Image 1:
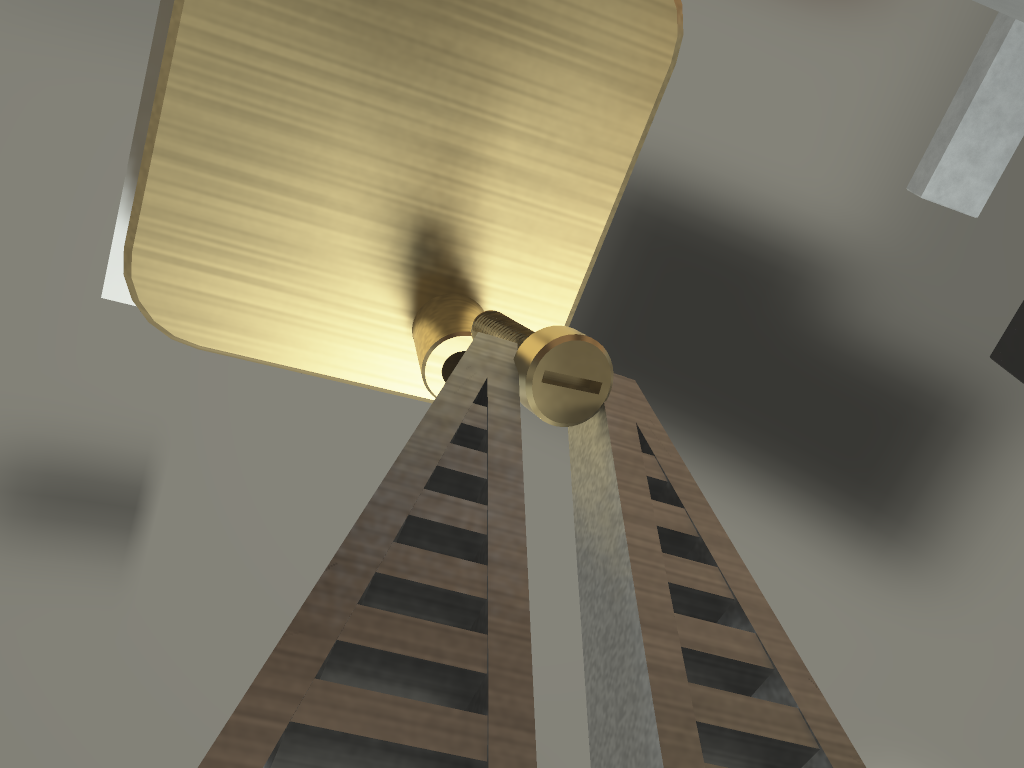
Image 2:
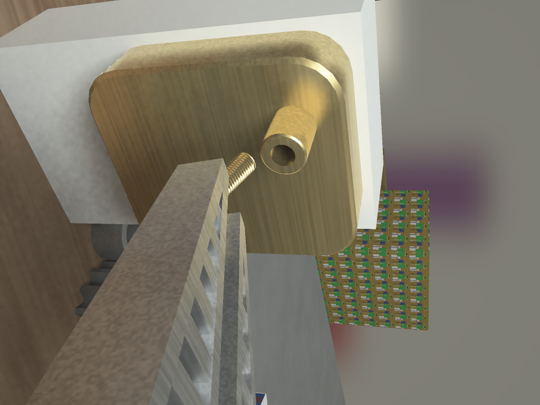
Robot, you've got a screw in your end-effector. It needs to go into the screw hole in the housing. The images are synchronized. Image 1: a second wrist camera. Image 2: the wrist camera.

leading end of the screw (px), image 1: (489, 329)
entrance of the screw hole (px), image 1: (463, 370)
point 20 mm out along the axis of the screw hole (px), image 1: (488, 452)
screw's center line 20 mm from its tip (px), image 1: (554, 371)
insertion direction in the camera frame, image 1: [-0.18, -0.46, 0.87]
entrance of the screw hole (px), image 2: (282, 155)
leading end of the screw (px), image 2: (246, 162)
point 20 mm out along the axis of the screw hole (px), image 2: (260, 214)
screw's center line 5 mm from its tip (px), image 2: (234, 173)
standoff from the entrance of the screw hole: 3.0 mm
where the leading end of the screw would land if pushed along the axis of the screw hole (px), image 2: (250, 154)
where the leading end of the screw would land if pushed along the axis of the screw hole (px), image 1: (485, 319)

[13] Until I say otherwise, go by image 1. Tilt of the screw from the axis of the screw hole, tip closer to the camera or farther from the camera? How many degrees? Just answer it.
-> farther, 7°

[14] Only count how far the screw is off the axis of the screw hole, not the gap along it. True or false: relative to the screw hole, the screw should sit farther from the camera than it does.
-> True

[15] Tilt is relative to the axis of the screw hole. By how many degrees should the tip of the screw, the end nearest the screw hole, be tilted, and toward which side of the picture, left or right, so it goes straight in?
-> 13° to the right

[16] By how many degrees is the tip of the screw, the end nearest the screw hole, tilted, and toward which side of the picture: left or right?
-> 13° to the left

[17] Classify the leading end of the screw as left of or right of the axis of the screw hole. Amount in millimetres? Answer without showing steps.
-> right, 4.7 mm

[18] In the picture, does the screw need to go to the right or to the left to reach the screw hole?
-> It needs to go to the left.
